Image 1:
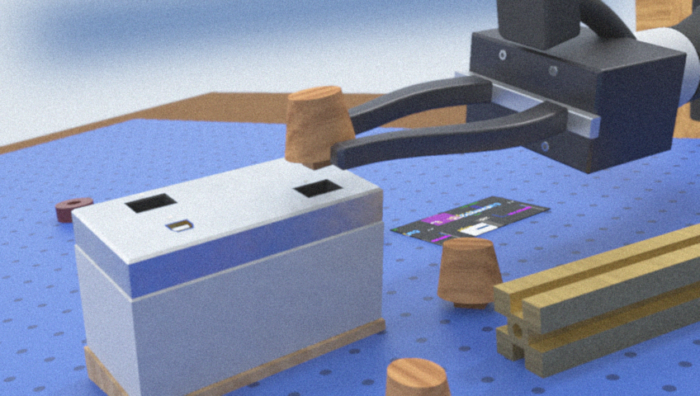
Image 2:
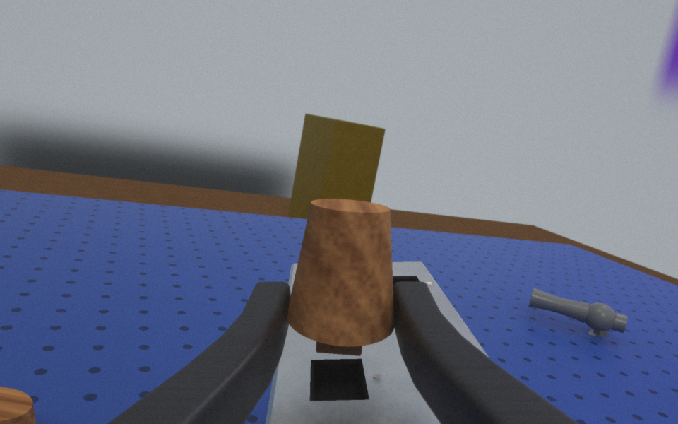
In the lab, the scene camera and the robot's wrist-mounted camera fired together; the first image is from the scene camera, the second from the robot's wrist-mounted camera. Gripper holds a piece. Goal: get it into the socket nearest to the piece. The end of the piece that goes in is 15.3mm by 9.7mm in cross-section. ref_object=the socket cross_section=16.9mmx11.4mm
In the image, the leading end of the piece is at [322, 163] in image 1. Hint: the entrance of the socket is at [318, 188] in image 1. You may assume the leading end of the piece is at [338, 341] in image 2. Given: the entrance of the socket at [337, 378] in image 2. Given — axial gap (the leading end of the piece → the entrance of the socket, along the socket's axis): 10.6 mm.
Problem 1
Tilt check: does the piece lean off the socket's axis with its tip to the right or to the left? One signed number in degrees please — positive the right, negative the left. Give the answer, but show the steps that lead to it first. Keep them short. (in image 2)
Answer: Tip at [338, 341]
30 mm back along its center line: [350, 210]
If it were straight, that would be at [338, 211]
The difference has a component of 11.9 px to the right
At about 4.61 px/mm, that's 11.9 / 4.61 = 2.6 mm
Its tail end leans asin(2.6 / 30) = 5° that way, so its tip points to the left
Answer: -5
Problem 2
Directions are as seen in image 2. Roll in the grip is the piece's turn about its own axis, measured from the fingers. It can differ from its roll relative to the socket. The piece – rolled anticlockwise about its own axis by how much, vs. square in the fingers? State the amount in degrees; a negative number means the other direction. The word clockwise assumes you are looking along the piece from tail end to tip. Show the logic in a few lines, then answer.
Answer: Across its tip, its midline runs from [318, 339] to [358, 342]
Square in the fingers, that would run from [318, 339] to [358, 342]
So it's rolled about 0°
Answer: 0
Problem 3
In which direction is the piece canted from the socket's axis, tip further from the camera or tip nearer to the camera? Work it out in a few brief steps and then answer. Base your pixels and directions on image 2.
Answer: If it were straight, the piece would be seen about 64° from end-on
It's seen about 68° from end-on
Its tail end leans 68 - 64 = 4° further from the camera, so its tip points nearer to the camera
Answer: nearer
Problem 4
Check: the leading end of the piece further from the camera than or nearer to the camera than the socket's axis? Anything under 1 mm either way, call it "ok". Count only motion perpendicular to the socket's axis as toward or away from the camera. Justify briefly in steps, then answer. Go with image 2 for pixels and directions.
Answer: Image 2: tip at [338, 341], socket at [337, 378]
Image 1: tip at [322, 163], socket at [318, 188]
Let g be the gap along the axis, d the offset away from image 2's camera, and s the offset to the right in image 2
s ≈ 0.1 mm
In image 2 it looks 7.9 mm out along the axis: 0.87 g + 0.49 d = 7.9
In image 1 it looks 2.1 mm across the axis (right is positive): -0.85 d - 0.53 s = 2.1
Solving: g = 10.5 mm, d = -2.5 mm
Answer: nearer
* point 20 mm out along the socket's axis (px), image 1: [317, 144]
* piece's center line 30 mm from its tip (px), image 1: [315, 95]
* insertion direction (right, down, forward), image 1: [-0.01, 0.91, 0.40]
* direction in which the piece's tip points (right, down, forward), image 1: [0.10, 0.92, 0.37]
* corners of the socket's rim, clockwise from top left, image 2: [313, 361], [358, 360], [365, 397], [313, 399]
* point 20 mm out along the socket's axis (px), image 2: [337, 297]
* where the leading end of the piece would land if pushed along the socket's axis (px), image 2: [338, 384]
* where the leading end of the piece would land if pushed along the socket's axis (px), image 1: [323, 186]
